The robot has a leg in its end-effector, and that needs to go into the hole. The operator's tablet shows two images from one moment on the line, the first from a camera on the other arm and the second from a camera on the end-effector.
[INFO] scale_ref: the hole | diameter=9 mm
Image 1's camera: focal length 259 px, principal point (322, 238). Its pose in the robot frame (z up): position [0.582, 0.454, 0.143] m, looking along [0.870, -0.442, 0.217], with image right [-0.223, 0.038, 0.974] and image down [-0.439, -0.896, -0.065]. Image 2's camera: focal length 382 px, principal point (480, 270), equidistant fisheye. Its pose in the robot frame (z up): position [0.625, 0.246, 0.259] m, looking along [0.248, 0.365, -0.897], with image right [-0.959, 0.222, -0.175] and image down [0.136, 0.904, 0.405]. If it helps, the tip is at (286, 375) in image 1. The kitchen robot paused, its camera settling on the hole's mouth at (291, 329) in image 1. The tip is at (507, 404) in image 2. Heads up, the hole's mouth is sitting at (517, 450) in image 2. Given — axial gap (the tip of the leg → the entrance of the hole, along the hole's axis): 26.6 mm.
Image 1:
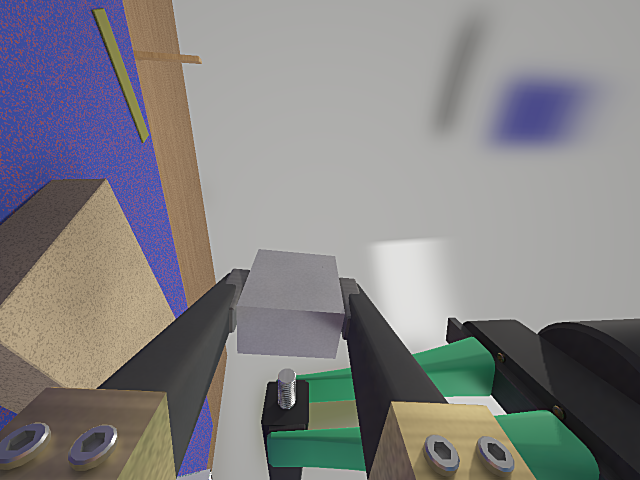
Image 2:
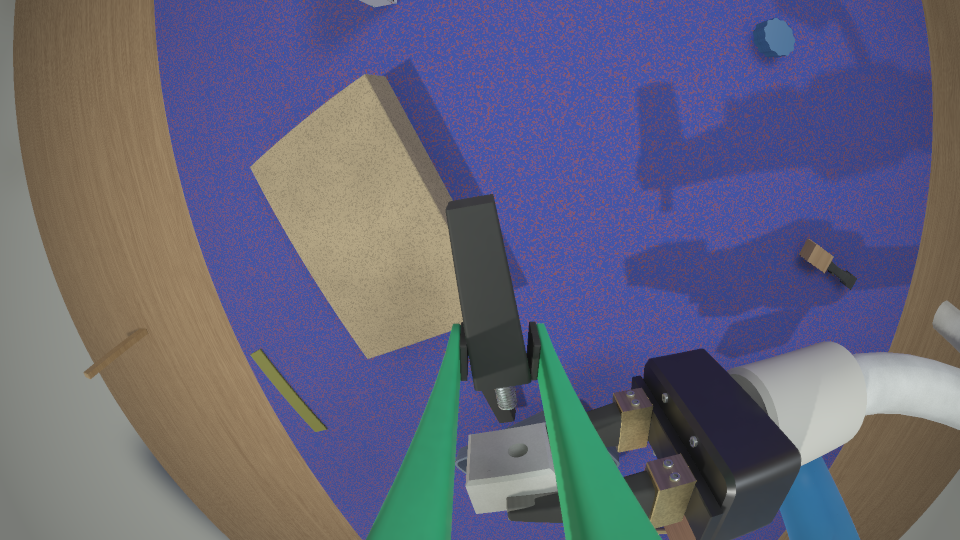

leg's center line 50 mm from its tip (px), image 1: (286, 444)
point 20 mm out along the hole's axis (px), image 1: (288, 364)
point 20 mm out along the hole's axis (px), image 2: (510, 416)
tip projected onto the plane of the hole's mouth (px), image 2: (518, 450)
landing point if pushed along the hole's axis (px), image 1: (291, 329)

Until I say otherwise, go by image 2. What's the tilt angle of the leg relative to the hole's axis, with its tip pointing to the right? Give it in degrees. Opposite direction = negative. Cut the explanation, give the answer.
-2

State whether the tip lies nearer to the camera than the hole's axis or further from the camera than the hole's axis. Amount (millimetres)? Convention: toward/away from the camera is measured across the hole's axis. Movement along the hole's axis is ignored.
further, 0.1 mm

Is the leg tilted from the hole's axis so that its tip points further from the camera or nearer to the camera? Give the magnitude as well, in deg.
further, 4 degrees

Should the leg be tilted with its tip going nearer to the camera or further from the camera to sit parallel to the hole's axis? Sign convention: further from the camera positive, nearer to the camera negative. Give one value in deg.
-4

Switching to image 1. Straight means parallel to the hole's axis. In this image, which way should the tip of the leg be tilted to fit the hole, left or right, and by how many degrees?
Right, 4 degrees
